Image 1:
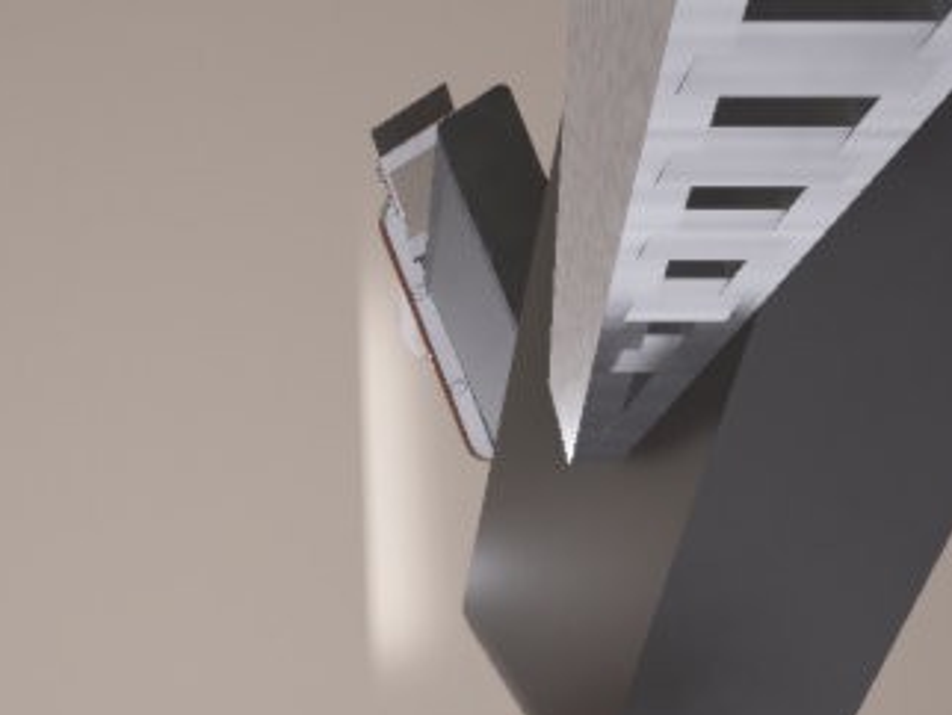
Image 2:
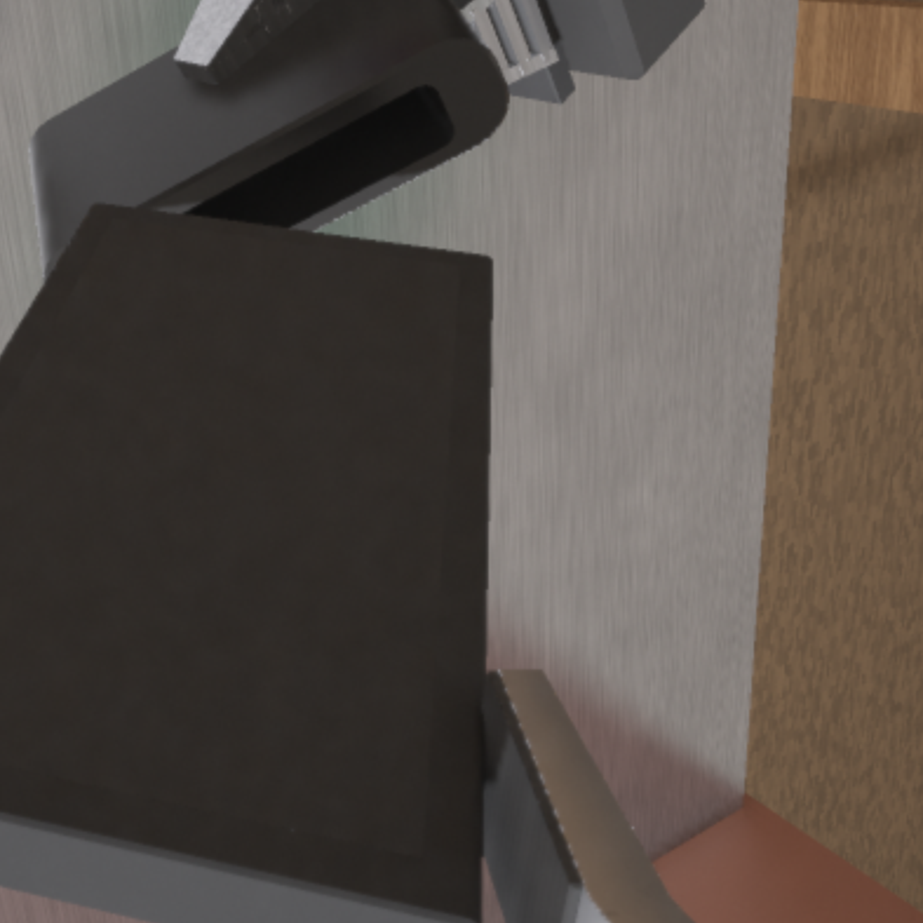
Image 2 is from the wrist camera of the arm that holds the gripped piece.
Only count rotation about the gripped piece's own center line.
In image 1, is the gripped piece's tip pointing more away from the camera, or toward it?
Toward

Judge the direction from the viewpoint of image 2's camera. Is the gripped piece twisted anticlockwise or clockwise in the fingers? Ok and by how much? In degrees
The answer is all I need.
1.1° clockwise
